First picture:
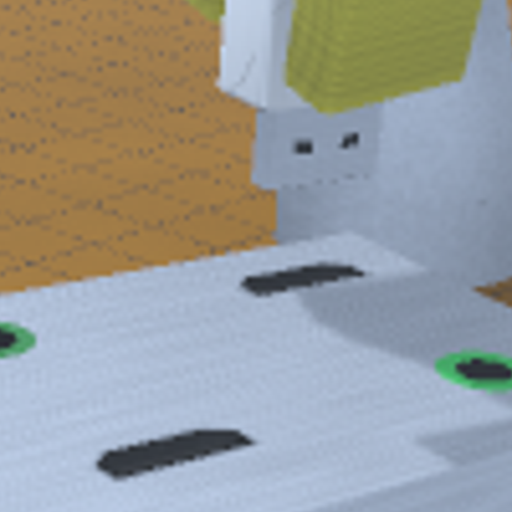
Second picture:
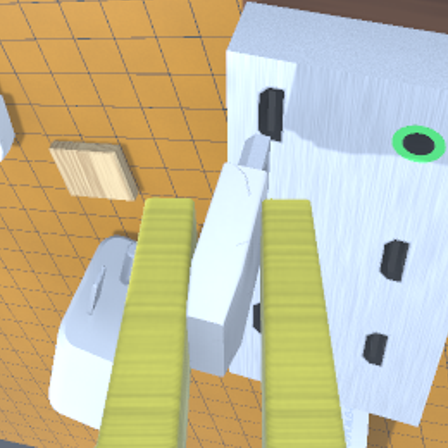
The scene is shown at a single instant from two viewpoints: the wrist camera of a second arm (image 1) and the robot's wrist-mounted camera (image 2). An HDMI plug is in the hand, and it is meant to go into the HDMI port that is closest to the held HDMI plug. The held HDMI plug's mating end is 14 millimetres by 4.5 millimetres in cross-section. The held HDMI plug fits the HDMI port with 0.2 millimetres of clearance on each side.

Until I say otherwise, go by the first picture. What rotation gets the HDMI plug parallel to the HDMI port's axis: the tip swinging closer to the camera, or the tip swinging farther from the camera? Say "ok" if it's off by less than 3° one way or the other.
ok
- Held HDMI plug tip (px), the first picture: x=308, y=177
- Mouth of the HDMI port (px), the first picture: x=299, y=277
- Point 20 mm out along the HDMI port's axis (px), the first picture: x=315, y=93
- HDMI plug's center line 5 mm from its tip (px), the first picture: x=313, y=130
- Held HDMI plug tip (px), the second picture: x=257, y=159
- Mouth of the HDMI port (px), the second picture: x=270, y=114
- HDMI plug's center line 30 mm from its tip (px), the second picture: x=210, y=329
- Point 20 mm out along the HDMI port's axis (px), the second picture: x=245, y=201
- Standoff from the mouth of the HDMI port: 11.1 mm
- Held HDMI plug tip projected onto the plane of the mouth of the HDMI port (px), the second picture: x=270, y=114
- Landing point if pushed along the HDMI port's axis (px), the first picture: x=300, y=278
